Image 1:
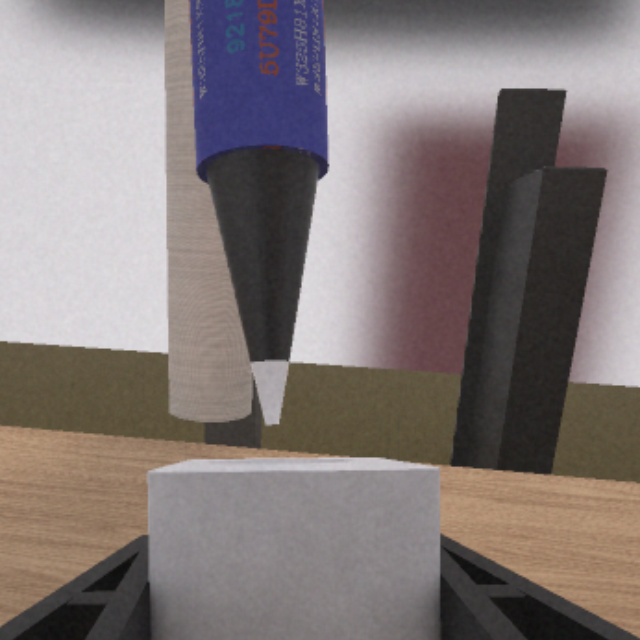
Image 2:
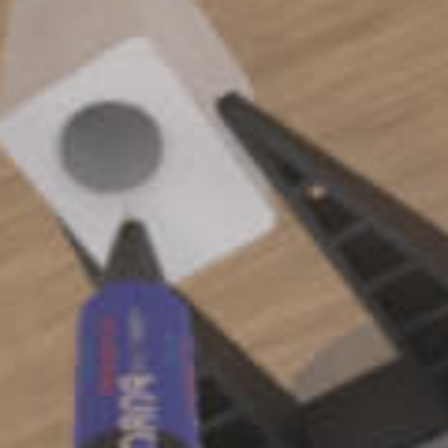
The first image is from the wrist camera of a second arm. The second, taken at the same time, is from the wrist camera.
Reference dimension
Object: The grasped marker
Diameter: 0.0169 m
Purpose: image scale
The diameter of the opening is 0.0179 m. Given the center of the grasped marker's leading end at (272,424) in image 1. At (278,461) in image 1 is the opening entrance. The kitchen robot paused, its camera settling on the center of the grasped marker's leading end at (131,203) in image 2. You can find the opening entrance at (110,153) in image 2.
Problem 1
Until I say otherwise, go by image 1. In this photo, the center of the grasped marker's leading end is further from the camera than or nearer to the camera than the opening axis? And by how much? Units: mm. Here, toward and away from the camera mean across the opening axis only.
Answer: Nearer, 7.5 mm

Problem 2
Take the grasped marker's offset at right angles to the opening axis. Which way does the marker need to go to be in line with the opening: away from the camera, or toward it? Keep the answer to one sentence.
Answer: It needs to go away from the camera.

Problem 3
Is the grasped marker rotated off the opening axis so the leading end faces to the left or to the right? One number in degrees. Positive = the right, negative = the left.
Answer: 1

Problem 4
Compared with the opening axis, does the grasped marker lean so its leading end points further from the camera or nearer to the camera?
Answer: Further

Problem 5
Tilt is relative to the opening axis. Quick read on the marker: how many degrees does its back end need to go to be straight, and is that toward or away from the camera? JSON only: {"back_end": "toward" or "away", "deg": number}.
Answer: {"back_end": "away", "deg": 2}
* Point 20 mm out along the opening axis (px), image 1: (277,320)
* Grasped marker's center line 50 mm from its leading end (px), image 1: (257,28)
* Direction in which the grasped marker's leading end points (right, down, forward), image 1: [0.04, 1.00, 0.07]
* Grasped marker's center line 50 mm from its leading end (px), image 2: (134,405)
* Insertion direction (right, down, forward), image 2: [0.02, -0.60, 0.80]
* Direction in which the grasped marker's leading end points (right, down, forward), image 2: [0.02, -0.63, 0.77]
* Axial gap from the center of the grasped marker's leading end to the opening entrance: 5.1 mm
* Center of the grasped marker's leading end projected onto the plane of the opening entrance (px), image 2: (131,188)
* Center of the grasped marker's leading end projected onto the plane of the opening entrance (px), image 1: (272,463)

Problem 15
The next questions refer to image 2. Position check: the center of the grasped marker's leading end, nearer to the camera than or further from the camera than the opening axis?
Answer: Further

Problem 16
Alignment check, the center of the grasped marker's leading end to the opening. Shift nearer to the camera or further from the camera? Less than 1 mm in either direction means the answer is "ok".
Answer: Nearer
